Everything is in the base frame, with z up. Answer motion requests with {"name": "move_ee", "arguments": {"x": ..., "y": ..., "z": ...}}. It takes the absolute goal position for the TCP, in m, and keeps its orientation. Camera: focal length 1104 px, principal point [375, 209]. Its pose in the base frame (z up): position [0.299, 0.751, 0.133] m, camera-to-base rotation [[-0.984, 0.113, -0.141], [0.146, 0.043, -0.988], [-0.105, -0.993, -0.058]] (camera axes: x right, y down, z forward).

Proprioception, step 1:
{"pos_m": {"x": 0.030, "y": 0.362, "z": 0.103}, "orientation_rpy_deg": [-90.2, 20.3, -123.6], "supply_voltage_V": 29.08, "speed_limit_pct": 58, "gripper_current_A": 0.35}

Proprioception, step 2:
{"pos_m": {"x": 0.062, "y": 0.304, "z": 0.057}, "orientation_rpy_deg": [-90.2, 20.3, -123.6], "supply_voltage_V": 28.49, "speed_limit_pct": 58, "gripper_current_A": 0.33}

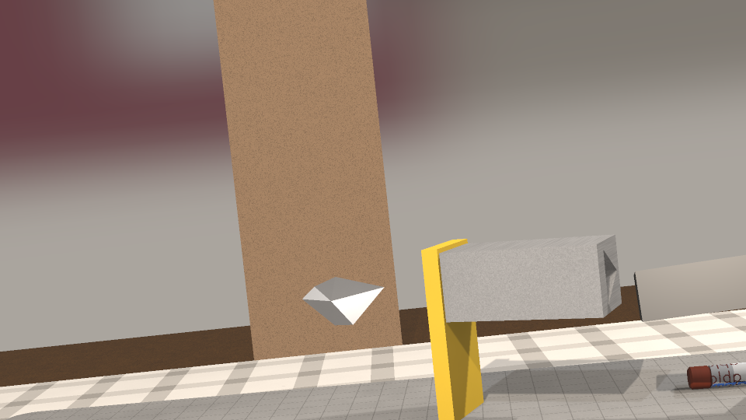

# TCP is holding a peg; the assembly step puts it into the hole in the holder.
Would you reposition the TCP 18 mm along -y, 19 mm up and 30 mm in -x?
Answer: {"name": "move_ee", "arguments": {"x": 0.032, "y": 0.286, "z": 0.076}}
